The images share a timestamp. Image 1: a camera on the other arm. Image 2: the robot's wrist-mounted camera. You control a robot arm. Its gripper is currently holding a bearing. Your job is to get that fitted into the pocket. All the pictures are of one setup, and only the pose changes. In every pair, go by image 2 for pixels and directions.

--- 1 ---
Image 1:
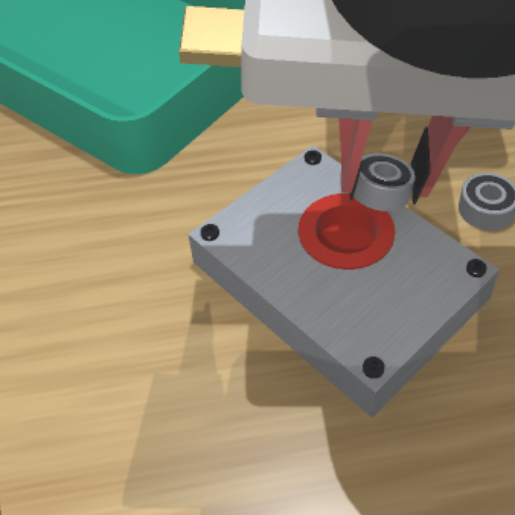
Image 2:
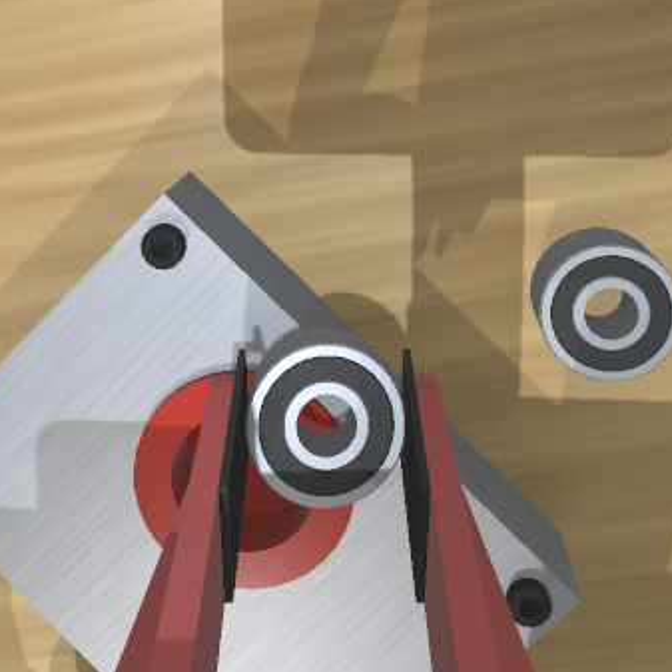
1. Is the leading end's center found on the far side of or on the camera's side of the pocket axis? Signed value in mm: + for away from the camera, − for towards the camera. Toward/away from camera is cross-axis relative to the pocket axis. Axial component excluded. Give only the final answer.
-17

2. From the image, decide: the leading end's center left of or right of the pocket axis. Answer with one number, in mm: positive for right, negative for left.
8

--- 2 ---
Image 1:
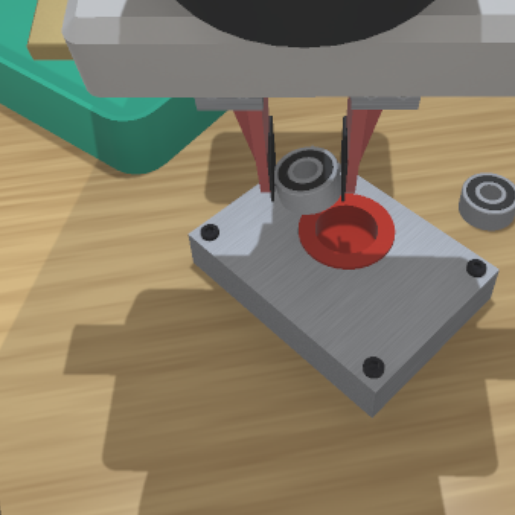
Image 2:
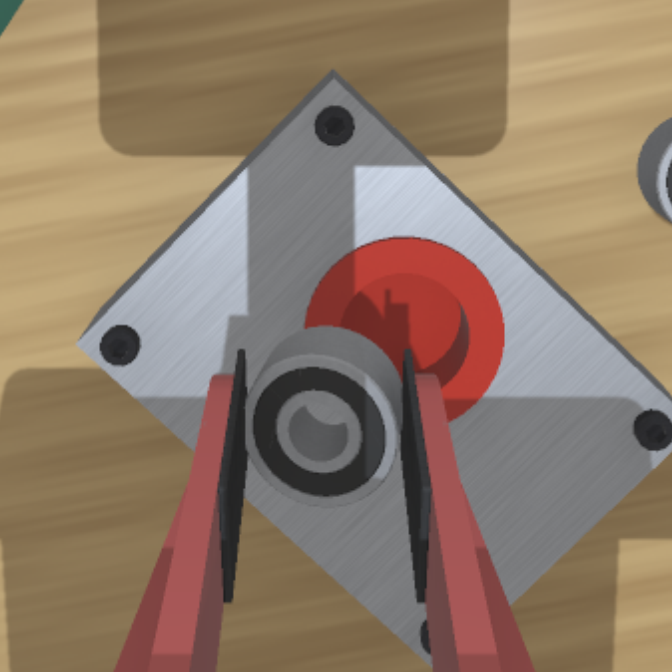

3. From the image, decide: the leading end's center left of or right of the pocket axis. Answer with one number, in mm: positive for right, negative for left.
-12

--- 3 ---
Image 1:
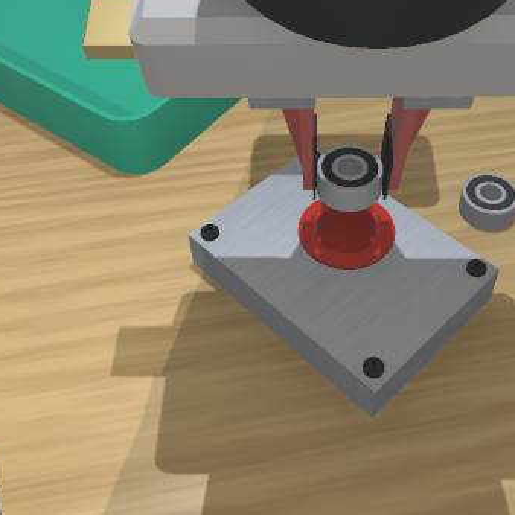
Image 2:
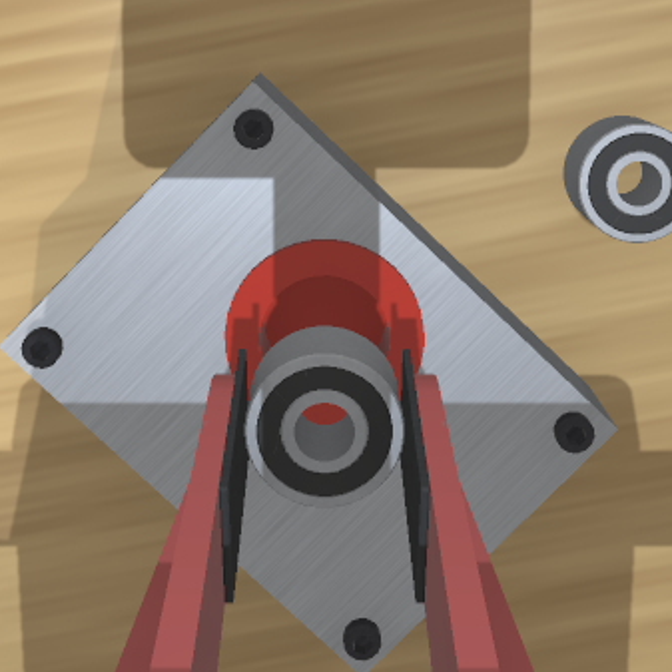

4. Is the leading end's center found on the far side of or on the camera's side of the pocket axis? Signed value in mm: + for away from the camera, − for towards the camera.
0

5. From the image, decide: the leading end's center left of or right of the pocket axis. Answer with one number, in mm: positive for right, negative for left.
0

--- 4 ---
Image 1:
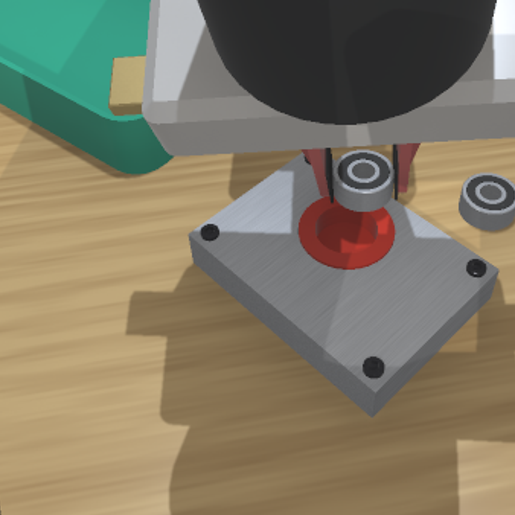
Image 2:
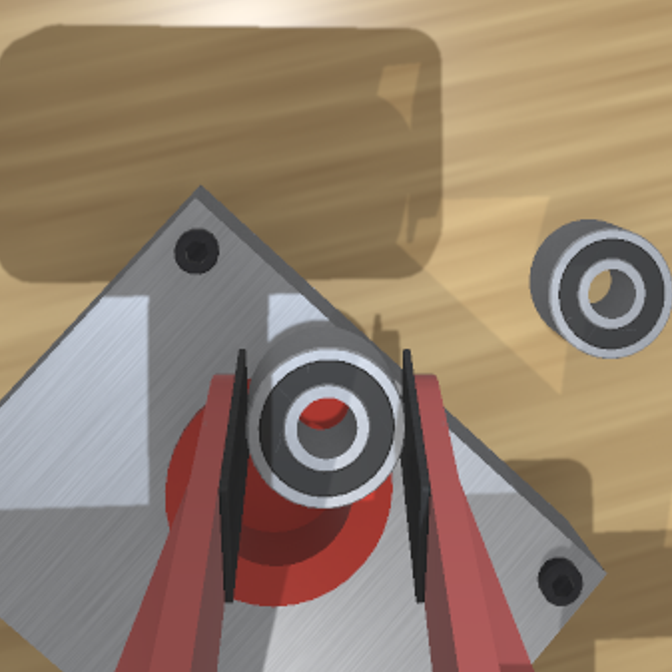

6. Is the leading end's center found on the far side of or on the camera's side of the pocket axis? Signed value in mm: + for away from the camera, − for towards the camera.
-14

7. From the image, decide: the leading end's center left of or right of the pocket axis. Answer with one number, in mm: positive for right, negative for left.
8

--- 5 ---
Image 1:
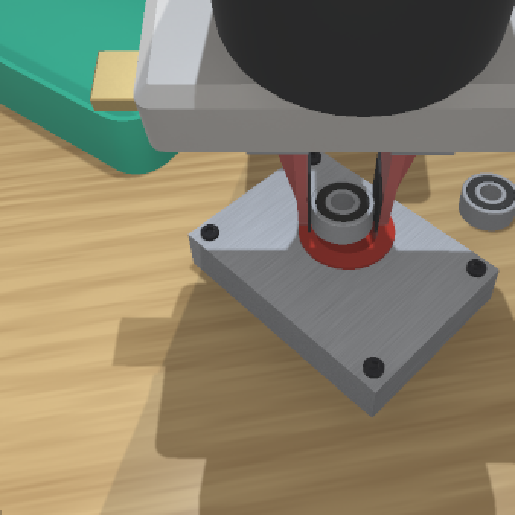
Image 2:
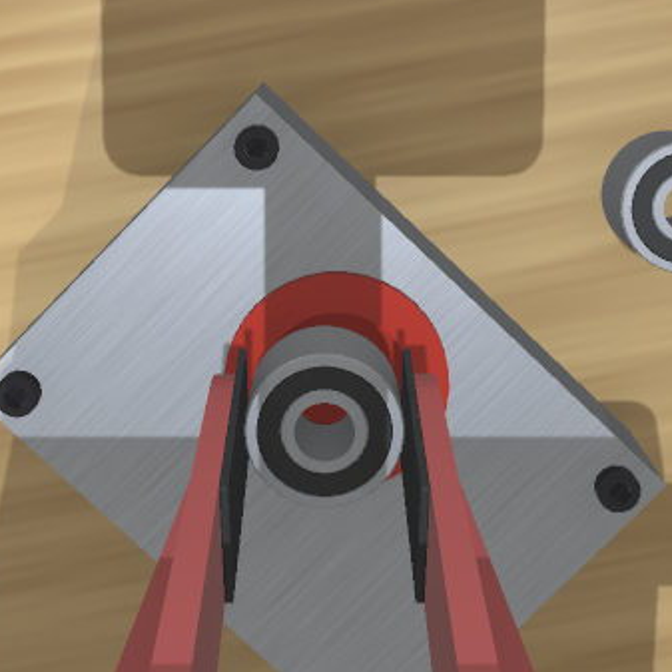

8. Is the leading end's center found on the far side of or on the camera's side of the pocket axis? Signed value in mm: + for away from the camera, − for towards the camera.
0

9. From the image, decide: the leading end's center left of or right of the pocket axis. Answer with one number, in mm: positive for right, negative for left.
-2
